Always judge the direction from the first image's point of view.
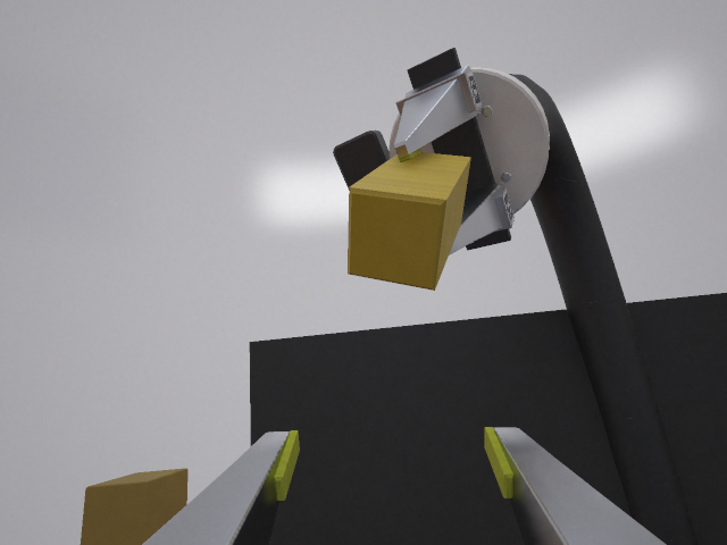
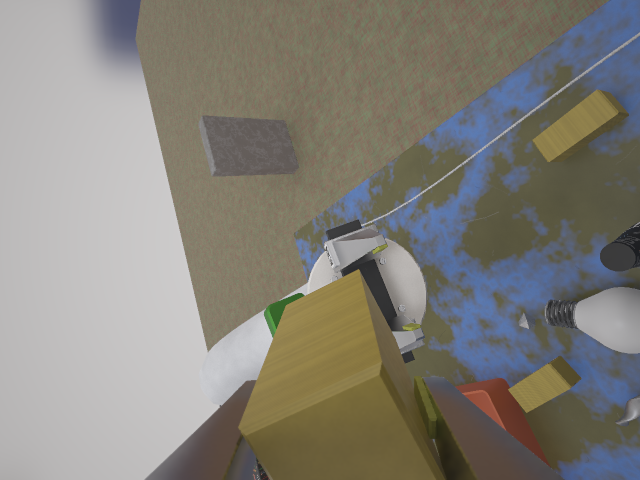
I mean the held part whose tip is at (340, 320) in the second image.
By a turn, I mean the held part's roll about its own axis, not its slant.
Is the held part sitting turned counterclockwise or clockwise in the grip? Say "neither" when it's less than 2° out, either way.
Clockwise

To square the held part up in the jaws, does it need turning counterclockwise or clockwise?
Counterclockwise
